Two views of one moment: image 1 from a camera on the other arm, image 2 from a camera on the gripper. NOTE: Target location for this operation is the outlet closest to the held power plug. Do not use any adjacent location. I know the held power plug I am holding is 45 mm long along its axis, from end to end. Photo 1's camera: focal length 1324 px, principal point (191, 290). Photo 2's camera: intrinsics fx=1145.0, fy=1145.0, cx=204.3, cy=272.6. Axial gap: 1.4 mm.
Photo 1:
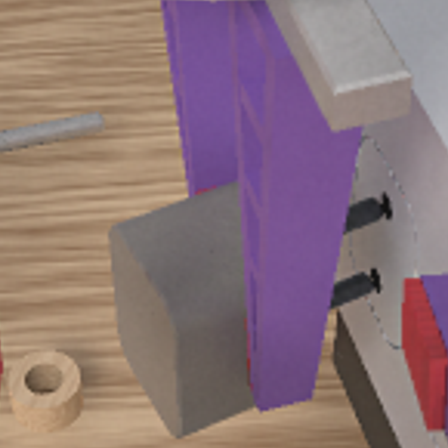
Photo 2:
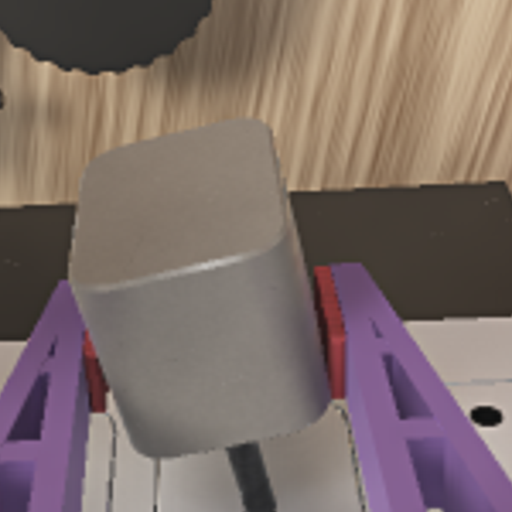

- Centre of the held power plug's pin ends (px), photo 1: (373, 245)
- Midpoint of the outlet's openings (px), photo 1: (381, 244)
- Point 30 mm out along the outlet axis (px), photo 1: (217, 278)
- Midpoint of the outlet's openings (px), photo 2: (256, 470)
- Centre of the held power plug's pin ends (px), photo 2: (257, 462)
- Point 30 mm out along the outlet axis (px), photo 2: (249, 296)
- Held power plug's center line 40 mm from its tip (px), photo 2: (185, 226)
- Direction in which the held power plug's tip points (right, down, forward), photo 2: [0.25, 0.82, 0.52]
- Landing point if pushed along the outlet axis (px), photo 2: (257, 469)
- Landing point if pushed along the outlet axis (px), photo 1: (380, 244)
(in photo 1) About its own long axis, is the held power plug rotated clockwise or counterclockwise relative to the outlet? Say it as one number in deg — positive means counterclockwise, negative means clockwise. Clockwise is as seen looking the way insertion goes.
+1
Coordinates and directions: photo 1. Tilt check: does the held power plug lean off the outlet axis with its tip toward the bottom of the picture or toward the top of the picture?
Up
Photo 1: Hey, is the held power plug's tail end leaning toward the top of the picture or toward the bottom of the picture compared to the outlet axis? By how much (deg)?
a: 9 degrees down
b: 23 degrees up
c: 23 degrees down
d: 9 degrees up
a
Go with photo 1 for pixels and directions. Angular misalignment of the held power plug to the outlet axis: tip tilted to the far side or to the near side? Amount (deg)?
Far side, 7 degrees
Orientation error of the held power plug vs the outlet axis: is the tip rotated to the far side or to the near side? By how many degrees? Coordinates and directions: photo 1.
Far side, 7 degrees
